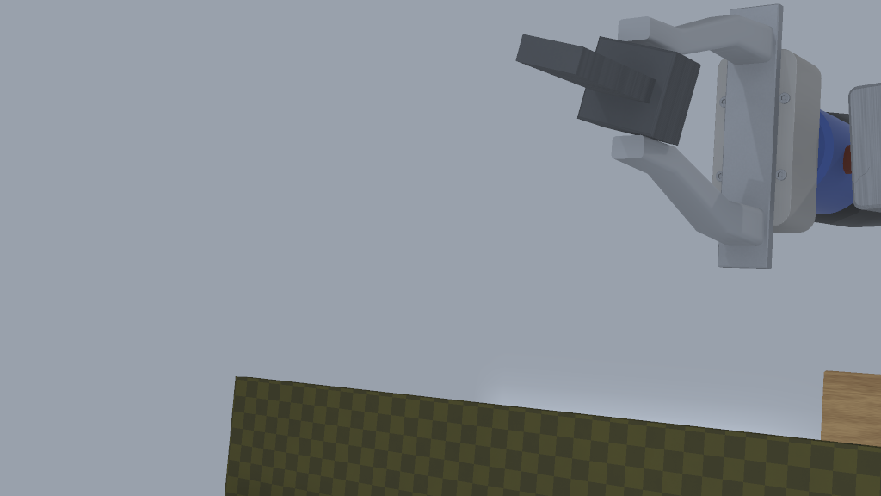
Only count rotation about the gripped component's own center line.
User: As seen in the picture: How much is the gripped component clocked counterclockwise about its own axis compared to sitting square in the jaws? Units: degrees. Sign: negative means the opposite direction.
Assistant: -15
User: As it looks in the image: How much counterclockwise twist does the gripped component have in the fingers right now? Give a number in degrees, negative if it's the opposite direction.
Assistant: -15
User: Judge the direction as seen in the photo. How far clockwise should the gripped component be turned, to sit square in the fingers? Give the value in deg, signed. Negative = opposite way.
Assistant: -15
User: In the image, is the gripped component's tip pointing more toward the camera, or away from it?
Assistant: Toward
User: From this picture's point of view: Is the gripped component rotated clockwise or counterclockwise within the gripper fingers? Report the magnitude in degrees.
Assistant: 15 degrees clockwise
